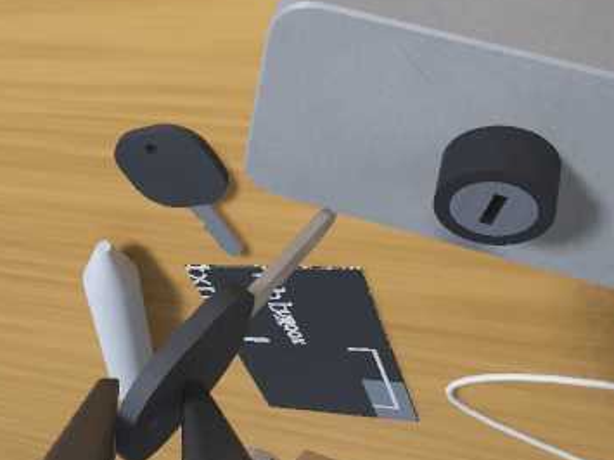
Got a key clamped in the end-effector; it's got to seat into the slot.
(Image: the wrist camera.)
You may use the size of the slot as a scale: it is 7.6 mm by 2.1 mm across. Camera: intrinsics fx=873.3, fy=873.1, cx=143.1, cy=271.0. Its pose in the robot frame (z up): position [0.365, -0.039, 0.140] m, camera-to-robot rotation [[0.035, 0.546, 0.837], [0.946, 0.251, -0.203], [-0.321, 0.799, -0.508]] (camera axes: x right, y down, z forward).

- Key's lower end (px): (331, 214)
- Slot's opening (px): (493, 209)
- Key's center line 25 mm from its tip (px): (235, 320)
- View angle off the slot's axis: 50°
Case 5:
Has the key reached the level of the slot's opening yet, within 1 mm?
No
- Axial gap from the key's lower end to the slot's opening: 10.1 mm
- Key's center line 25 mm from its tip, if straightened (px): (294, 348)
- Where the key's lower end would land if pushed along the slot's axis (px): (344, 167)
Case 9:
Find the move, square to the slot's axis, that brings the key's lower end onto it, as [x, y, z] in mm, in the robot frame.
[1.9, 24.3, 0.0]
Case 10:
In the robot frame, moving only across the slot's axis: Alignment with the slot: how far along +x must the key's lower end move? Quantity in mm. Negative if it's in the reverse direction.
1.9
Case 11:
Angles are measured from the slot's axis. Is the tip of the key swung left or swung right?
It's swung right.
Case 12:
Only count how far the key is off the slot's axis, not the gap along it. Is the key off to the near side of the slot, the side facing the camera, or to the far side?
near
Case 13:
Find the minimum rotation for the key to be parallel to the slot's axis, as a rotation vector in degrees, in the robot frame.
[-22, 0, 0]
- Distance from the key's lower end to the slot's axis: 24.4 mm
